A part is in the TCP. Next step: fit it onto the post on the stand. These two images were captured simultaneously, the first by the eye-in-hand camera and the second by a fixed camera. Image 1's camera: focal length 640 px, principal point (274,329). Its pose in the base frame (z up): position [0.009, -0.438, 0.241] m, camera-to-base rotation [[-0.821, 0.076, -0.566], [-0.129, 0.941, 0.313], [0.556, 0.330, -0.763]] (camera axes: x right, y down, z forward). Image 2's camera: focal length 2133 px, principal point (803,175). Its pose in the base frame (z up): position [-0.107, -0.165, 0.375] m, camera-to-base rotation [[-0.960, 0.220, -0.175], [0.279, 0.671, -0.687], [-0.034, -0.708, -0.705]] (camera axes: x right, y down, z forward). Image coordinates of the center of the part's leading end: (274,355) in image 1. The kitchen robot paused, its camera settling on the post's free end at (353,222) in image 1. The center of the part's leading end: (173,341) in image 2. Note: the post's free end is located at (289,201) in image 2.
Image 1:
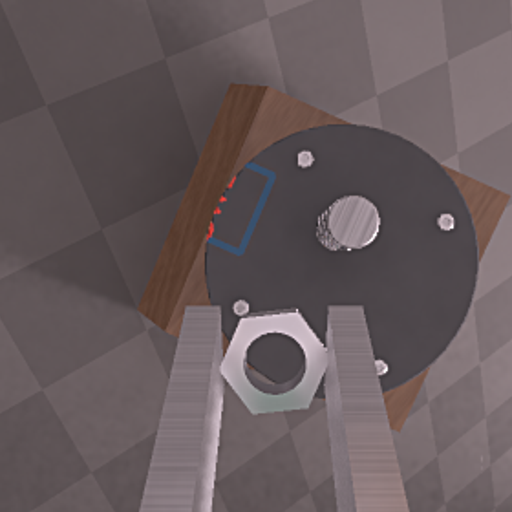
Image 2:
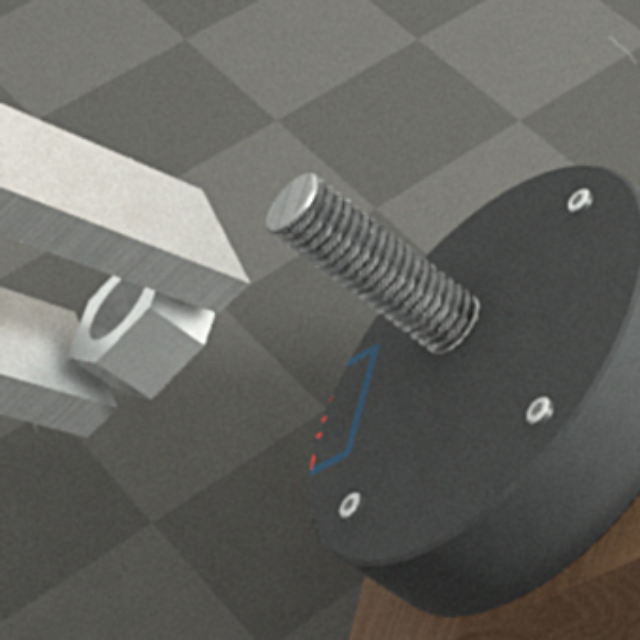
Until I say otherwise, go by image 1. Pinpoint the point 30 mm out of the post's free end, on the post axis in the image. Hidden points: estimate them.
(374,212)
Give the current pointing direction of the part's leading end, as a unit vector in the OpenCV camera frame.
[0.00, -0.11, 0.99]
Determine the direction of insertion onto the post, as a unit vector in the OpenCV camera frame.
[0.00, -0.11, 0.99]
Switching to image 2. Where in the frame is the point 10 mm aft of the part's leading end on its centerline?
(119,304)
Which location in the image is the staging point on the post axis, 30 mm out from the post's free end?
(140,88)
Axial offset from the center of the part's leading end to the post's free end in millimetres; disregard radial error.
8.5 mm
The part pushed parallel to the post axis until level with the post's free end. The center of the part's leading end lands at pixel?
(218,371)
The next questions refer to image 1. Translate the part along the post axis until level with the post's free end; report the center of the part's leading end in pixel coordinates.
(274,349)
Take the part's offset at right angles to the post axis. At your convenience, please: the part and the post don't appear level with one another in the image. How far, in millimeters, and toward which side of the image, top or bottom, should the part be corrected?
Toward the top, 28.5 mm
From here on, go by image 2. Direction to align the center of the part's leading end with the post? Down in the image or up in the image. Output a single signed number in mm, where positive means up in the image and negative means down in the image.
27.2
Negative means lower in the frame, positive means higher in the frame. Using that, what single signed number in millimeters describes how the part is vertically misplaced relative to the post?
-27.2 mm
